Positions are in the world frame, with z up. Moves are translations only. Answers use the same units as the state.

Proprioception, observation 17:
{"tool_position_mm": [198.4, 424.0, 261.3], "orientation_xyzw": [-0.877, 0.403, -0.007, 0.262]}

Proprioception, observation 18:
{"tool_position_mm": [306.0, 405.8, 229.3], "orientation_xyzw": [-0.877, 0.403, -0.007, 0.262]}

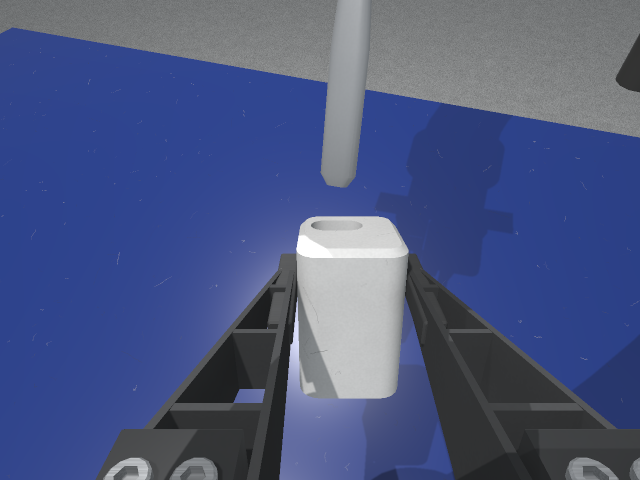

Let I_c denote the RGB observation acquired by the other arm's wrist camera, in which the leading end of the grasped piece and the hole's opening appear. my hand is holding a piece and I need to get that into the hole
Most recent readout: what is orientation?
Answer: [-0.877, 0.403, -0.007, 0.262]

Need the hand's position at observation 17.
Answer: [198.4, 424.0, 261.3]

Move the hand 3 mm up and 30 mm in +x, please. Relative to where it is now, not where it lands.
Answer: [30.0, 0.0, 3.0]
